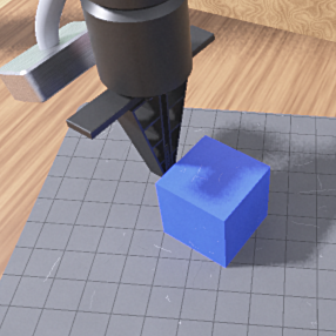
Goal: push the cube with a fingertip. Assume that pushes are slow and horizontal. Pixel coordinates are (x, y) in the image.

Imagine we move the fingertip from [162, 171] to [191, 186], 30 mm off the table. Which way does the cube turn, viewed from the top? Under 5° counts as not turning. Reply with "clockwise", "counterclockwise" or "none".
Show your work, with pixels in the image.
In the image, it goes mostly right.
The center of mass is at [215, 200].
The push's line passes through the center of mass.
Pushing right, through the center of mass, slides it with almost no turn.
Answer: none
